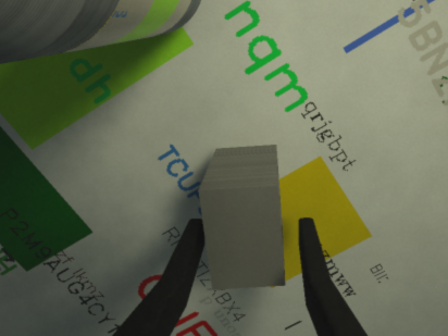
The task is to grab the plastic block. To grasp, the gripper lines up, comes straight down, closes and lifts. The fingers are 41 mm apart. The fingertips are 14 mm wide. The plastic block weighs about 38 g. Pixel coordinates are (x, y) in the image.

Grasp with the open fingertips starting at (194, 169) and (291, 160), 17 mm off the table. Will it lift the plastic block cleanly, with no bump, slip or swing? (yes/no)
yes
